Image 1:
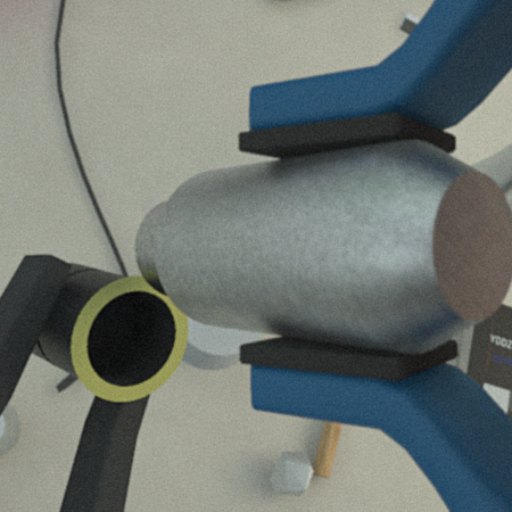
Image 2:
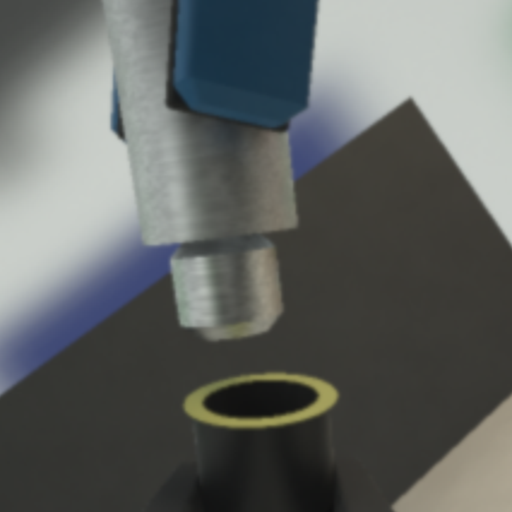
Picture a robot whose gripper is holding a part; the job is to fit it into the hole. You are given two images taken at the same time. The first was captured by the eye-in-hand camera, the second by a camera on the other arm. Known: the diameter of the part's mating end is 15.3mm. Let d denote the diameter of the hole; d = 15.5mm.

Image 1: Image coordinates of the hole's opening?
[133, 338]
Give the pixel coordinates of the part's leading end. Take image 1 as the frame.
[172, 248]
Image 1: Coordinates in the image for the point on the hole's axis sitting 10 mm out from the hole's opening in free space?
[166, 351]
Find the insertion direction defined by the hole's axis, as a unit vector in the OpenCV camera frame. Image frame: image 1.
[-0.71, -0.09, 0.70]
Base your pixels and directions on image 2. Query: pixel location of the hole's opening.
[260, 398]
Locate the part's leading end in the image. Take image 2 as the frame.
[233, 332]
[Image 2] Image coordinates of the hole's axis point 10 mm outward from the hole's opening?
[255, 324]
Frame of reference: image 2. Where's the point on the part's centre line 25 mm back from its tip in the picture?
[209, 154]
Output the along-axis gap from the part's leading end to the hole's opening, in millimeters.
5.4 mm
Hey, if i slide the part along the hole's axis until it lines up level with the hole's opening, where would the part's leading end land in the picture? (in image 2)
[236, 366]
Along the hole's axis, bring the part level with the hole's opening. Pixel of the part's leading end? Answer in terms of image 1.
[155, 244]
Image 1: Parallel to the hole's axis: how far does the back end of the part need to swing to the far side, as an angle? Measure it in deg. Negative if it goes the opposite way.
2
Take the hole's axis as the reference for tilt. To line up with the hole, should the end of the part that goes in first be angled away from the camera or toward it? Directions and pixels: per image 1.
toward
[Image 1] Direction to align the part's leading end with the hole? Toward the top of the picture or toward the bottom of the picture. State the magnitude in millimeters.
down, 15.3 mm
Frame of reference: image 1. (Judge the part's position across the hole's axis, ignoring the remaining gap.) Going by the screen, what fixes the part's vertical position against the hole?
Bring it lower
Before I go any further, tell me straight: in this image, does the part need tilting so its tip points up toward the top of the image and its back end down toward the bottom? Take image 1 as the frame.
Yes
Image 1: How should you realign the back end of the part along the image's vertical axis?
Tilt it down
